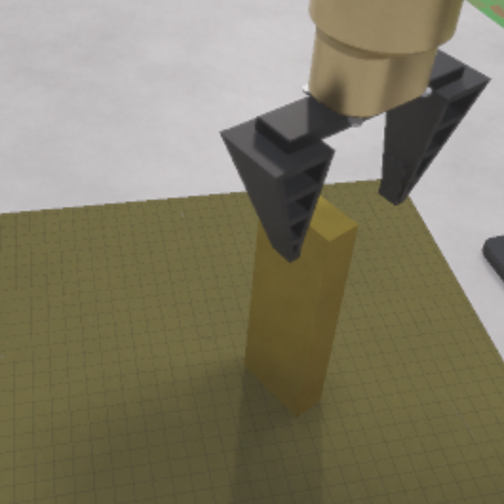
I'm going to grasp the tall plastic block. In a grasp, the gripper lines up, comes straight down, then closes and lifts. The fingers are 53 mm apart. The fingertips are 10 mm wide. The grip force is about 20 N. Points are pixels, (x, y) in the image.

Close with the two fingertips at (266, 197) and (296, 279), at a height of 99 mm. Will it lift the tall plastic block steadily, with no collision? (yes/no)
no
